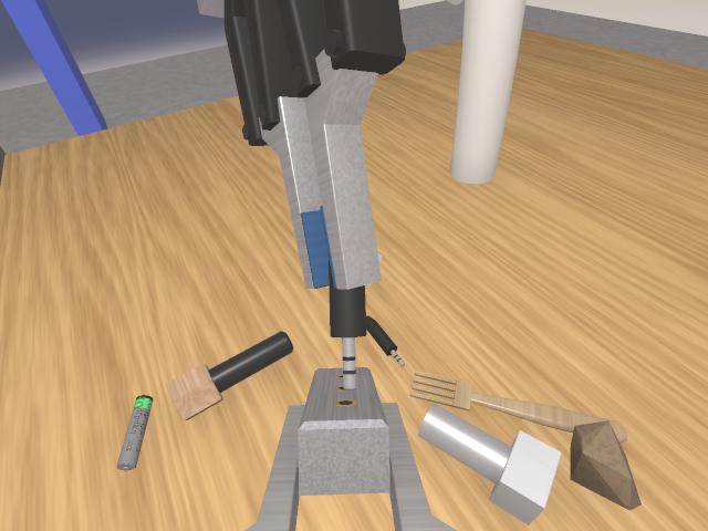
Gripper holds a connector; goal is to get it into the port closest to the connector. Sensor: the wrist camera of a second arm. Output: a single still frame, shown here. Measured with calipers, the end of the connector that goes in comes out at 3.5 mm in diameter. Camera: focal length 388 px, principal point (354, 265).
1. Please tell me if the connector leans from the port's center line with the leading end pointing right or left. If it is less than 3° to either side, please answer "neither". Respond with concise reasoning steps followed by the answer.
Leading end at (349, 389)
20 mm back along its center line: (347, 313)
If it were straight, that would be at (348, 313)
The difference has a component of 0.8 px left
At about 3.74 px/mm, that's 0.8 / 3.74 = 0.2 mm
Its tail end leans asin(0.2 / 20) = 1° that way, so its leading end points right
Answer: neither
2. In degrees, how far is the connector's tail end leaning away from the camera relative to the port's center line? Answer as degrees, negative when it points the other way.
3
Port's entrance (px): (345, 402)
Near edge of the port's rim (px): (345, 405)
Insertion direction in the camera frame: [0.02, 1.00, -0.04]
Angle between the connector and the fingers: 12°
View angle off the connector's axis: 78°
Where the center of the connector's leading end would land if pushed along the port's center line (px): (350, 402)
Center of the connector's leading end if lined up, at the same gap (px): (345, 389)
